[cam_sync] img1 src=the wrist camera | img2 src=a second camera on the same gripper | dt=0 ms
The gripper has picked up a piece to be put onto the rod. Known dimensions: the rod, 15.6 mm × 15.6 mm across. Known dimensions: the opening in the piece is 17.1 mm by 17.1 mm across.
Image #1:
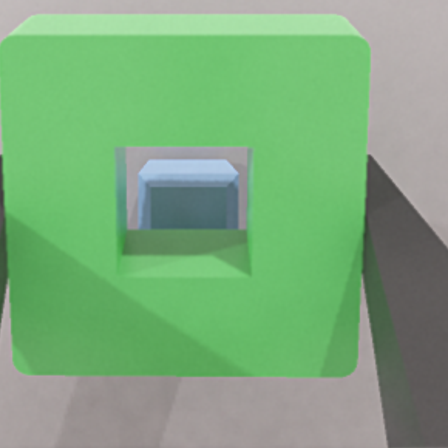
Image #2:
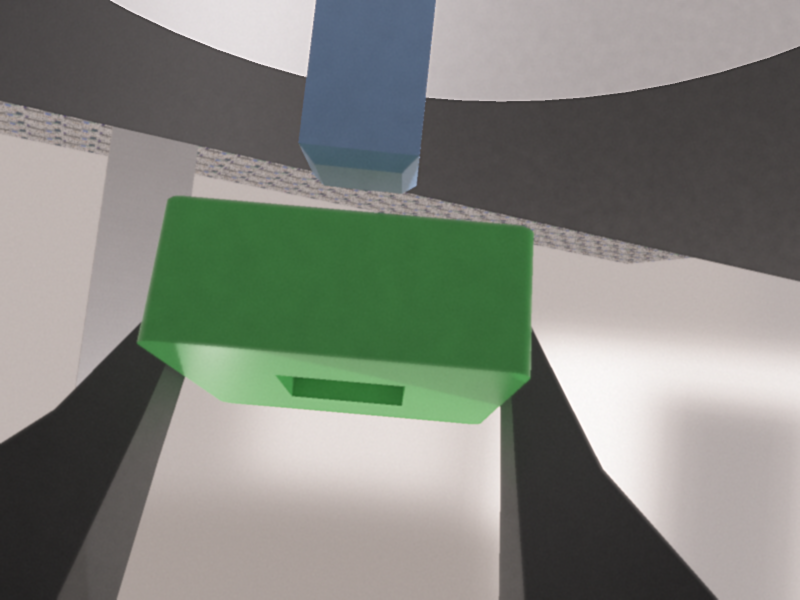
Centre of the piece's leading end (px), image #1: (186, 172)
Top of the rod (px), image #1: (188, 224)
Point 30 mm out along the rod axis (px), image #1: (189, 250)
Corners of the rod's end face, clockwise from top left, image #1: (150, 187), (226, 187), (226, 262), (150, 262)
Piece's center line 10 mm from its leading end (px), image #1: (185, 193)
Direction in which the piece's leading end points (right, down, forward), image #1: [0.02, -0.25, 0.97]
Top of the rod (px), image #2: (360, 180)
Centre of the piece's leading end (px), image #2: (356, 273)
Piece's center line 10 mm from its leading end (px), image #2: (349, 337)
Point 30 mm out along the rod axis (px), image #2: (336, 396)
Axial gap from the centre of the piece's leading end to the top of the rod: 12.0 mm
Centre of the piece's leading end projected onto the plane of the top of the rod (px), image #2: (365, 194)
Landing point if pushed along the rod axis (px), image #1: (186, 167)
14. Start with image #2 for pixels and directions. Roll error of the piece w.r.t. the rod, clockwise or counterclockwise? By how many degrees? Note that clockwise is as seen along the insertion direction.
0°
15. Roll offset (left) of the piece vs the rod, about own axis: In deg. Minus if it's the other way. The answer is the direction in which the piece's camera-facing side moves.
0
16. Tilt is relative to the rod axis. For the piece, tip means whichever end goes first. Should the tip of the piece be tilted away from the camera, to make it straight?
No
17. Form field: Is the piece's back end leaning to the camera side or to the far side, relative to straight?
The back end leans 13° to the camera side.
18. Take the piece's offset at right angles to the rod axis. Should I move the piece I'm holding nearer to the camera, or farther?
I should move it nearer.
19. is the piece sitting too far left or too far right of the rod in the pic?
too far right
